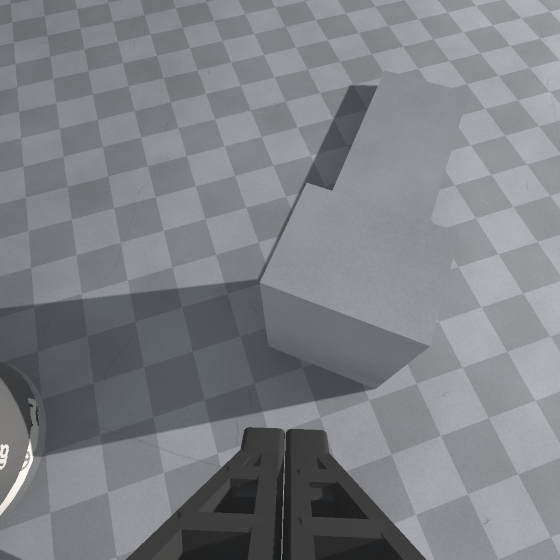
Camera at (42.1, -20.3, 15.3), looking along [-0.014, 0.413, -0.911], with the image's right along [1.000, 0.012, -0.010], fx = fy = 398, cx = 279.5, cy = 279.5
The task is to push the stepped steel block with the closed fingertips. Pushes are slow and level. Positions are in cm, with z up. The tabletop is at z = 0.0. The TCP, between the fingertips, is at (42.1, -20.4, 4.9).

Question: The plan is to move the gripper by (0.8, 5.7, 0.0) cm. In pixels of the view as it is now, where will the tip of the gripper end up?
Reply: (314, 253)

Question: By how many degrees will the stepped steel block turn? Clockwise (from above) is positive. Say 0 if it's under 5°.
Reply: 7
